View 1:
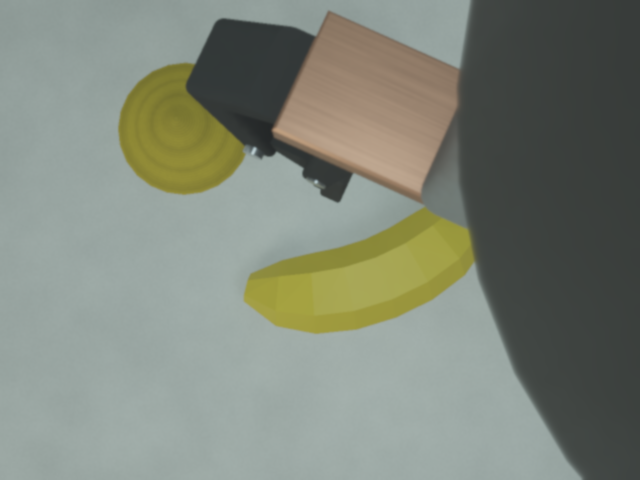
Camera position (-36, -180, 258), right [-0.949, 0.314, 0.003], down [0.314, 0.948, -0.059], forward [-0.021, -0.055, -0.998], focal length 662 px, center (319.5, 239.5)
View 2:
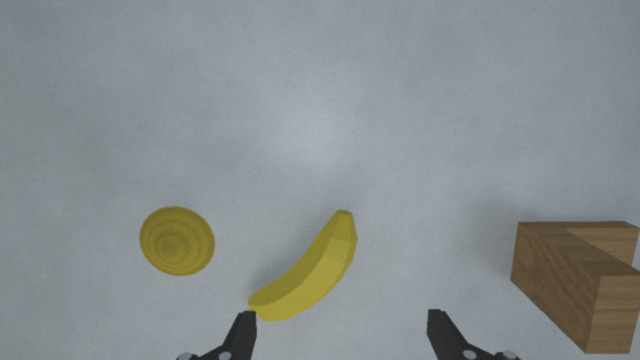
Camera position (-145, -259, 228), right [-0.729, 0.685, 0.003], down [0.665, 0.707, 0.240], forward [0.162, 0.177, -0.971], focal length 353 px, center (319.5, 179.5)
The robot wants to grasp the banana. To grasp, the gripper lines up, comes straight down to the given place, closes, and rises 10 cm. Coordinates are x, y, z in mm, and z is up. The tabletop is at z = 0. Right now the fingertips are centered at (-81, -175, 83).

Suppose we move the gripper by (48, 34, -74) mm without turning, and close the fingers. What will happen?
The fingers miss it, and close on air.

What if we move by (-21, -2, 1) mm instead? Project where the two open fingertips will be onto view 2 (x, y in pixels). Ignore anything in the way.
(285, 293) and (461, 292)

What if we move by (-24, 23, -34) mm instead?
(325, 284) and (467, 283)

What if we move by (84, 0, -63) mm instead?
(186, 338) and (304, 337)

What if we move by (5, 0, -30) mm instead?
(259, 293) and (404, 292)
